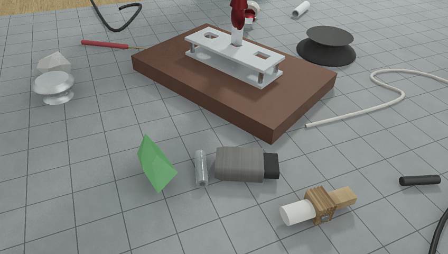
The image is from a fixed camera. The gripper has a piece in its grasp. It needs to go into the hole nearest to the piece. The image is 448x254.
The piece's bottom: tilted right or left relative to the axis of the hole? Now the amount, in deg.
2° left
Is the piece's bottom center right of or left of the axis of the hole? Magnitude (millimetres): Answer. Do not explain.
0.0 mm
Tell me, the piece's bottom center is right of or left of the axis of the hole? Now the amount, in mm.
0.0 mm
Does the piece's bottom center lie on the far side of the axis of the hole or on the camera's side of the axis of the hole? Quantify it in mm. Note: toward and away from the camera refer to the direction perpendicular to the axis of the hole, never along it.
Can't tell exactly from this view: probably between 3.0 mm to the camera's side and 7.0 mm to the far side. A closer look or another angle would help.
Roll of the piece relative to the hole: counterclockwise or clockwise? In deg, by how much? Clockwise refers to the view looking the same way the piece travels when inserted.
Unclear from this view: probably between 40° clockwise and 4° clockwise. I'd look again from closer, or from another side.
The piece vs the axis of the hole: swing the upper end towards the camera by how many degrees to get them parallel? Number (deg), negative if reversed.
-1
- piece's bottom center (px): (235, 43)
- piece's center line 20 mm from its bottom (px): (237, 25)
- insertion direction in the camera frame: [-0.03, 0.76, 0.64]
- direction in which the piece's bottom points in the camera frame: [-0.07, 0.75, 0.66]
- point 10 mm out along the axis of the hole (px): (235, 35)
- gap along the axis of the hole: 0.4 mm
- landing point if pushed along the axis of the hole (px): (235, 43)
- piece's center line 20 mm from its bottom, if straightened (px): (236, 24)
